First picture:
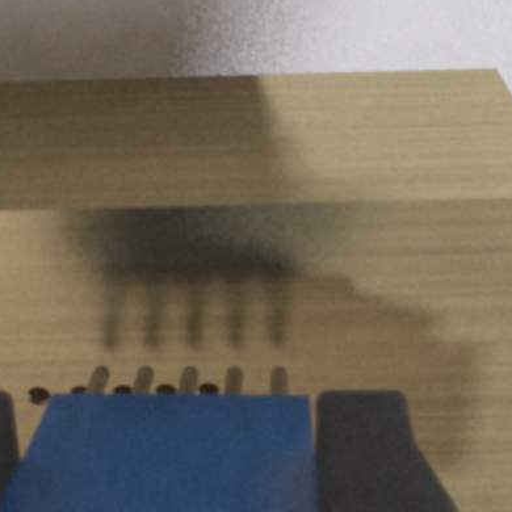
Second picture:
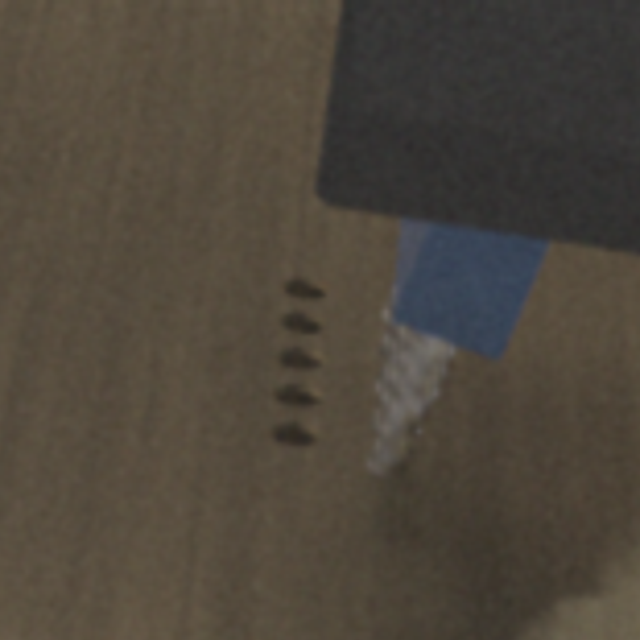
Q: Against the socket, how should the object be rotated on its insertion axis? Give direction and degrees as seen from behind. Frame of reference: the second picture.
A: Anticlockwise 1.7°
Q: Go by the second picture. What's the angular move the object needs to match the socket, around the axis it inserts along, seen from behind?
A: 1.7 degrees counterclockwise
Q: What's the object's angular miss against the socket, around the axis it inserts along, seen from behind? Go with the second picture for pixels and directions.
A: 1.7 degrees clockwise
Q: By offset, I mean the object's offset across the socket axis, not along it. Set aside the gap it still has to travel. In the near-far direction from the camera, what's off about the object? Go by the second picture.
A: It's too near the camera.
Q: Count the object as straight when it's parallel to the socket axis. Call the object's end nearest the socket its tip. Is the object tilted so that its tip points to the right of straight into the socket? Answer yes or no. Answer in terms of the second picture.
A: no
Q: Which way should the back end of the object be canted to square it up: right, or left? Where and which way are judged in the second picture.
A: It should be canted left.
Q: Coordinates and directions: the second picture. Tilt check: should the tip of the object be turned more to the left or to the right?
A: right
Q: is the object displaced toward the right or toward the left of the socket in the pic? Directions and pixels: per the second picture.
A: toward the right
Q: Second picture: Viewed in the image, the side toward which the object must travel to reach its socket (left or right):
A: Left
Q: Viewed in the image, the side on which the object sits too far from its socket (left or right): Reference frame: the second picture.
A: Right
